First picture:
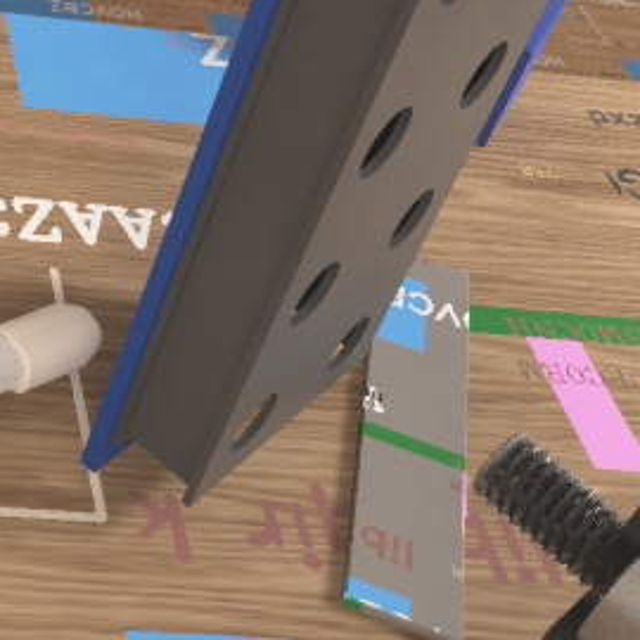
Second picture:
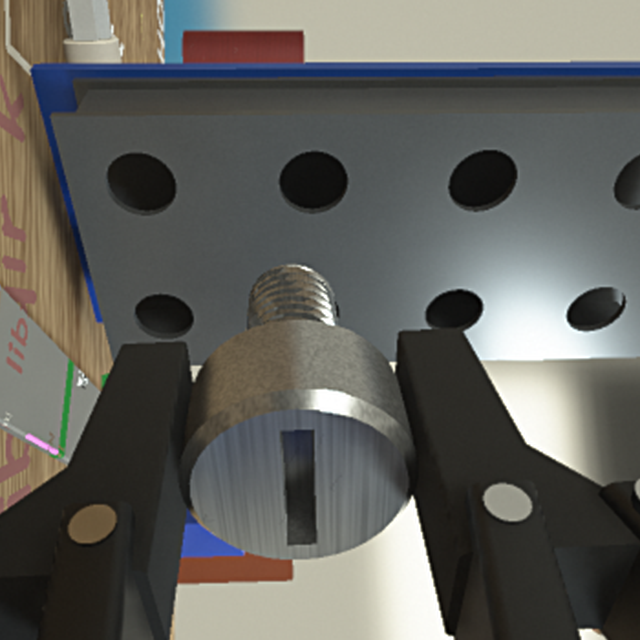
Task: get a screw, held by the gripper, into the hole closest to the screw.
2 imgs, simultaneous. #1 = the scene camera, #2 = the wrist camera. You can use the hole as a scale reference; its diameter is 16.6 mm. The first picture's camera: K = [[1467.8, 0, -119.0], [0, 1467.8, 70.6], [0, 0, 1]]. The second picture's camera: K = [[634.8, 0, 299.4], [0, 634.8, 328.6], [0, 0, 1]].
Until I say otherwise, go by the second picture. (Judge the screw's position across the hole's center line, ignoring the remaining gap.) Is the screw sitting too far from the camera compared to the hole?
No
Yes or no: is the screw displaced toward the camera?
Yes
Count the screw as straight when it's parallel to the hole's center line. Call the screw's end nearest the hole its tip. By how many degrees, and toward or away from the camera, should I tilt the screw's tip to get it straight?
7 degrees, toward the camera.
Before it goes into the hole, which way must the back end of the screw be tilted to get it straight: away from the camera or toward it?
The back end must be tilted 7° away from the camera.
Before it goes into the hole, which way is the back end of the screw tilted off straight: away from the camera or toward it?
The back end is tilted 7° toward the camera.
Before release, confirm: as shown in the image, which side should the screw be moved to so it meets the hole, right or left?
Right
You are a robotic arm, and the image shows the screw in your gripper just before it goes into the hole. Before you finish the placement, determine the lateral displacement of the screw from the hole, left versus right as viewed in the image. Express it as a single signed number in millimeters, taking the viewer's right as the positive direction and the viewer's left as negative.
-6.5 mm
